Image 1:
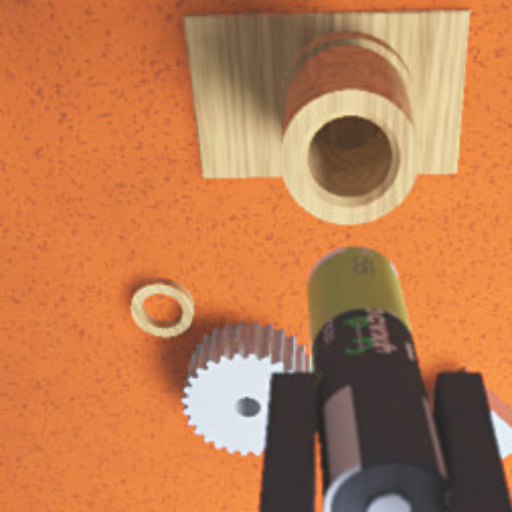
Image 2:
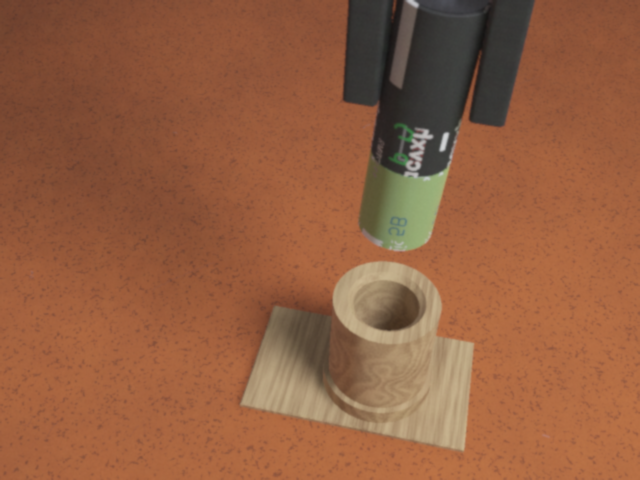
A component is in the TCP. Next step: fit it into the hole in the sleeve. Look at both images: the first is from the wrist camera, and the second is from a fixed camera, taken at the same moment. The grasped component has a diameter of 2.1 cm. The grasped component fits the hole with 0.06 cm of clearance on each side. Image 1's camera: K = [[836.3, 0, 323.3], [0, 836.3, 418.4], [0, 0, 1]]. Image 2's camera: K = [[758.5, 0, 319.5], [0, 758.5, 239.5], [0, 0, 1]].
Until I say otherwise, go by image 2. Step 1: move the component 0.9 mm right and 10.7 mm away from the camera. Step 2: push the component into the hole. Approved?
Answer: No. Tilt the component's back end 4 deg left, pivoting on its leading end. Then make that move, and guide it straight in.
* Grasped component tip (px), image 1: (352, 286)
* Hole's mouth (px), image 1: (349, 160)
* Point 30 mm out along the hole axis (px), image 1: (352, 213)
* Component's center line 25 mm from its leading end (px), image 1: (362, 349)
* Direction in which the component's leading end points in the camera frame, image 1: [-0.06, -0.63, 0.77]
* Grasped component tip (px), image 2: (394, 225)
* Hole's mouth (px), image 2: (387, 300)
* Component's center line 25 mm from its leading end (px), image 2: (410, 155)
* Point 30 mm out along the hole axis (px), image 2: (396, 236)
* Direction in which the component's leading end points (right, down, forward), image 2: [-0.09, 0.71, 0.70]
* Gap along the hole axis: 44.4 mm
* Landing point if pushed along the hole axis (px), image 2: (381, 325)
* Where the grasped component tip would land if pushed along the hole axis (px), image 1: (348, 199)
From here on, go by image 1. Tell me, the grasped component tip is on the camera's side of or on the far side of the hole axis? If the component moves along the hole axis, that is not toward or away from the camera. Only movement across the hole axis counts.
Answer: Far side
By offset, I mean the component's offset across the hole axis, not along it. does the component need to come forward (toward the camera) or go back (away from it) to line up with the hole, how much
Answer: forward, 10.8 mm
